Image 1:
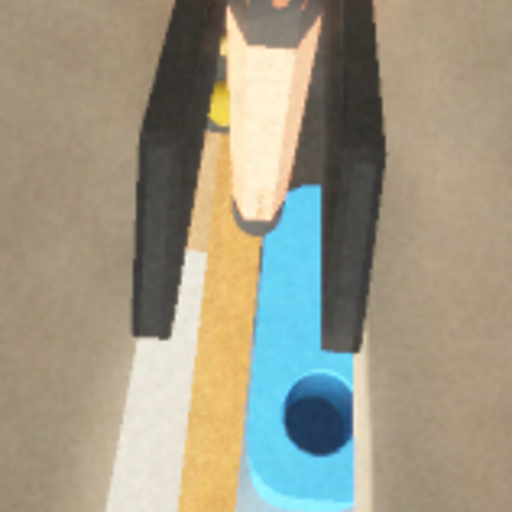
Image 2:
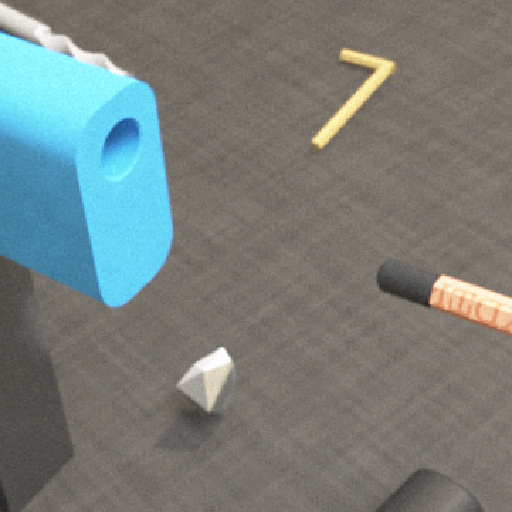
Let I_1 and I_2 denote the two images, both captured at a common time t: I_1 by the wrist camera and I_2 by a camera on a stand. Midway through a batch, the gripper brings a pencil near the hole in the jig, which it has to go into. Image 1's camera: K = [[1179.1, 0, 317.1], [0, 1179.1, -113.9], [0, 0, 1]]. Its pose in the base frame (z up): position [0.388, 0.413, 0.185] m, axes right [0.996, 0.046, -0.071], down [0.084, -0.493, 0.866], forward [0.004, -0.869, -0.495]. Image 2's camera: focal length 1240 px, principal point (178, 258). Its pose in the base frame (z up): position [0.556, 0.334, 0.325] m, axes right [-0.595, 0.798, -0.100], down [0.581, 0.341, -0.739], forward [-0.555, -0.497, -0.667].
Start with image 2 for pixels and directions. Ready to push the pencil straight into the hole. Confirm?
No. Swing the pencil's back end 2° toward the bottom of the picture and 4° away from the viewer, pivoting on its leading end. Shift the pencil 4 mm toward the top of the picture and 24 mm toward the viewer. Then guide it straight in.
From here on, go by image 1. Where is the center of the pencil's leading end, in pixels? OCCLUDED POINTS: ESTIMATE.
(257, 211)
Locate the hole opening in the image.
(320, 412)
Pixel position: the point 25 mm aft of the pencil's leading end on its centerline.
(260, 178)
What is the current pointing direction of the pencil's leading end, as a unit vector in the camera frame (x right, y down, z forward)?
[-0.06, 0.42, 0.90]
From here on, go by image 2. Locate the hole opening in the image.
(121, 149)
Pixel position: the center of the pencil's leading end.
(383, 273)
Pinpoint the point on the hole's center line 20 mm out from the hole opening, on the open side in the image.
(194, 177)
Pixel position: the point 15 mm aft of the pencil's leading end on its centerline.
(446, 295)
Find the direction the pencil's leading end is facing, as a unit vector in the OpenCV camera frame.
[-0.77, -0.29, 0.56]
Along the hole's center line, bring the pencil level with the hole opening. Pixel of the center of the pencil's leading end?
(168, 188)
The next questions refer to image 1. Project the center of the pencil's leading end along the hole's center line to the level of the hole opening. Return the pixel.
(257, 288)
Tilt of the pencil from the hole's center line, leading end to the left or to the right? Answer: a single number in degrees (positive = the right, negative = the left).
-1
